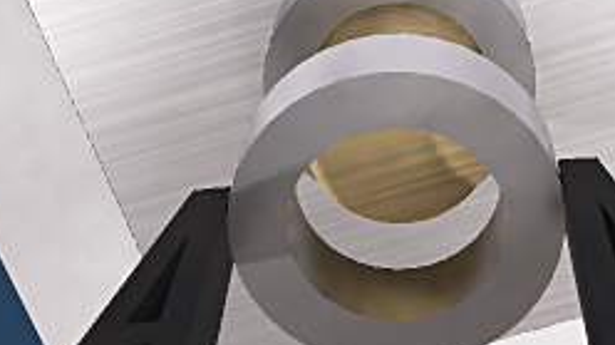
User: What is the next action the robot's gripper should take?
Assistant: It's lined up and straight, so guide it straight on.

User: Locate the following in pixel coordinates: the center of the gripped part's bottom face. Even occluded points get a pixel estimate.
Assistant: [398, 179]

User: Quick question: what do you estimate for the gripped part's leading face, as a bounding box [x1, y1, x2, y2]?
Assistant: [239, 33, 554, 313]

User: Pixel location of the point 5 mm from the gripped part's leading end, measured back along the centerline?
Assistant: [397, 206]

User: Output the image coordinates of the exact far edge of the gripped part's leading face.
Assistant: [396, 314]

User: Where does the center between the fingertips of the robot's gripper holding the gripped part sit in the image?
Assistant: [397, 197]

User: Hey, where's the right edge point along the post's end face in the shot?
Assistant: [492, 142]

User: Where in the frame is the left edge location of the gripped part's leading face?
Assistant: [239, 177]

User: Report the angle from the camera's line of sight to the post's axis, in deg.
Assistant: 26

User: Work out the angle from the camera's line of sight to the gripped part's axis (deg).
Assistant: 28

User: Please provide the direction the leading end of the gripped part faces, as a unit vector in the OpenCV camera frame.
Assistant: [-0.04, -0.37, 0.93]

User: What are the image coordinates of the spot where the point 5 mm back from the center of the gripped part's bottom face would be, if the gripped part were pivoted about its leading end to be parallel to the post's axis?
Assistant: [398, 206]

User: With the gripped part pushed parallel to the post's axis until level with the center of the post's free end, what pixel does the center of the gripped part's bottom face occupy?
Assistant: [399, 140]

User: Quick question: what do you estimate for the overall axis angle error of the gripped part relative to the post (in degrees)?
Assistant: 0
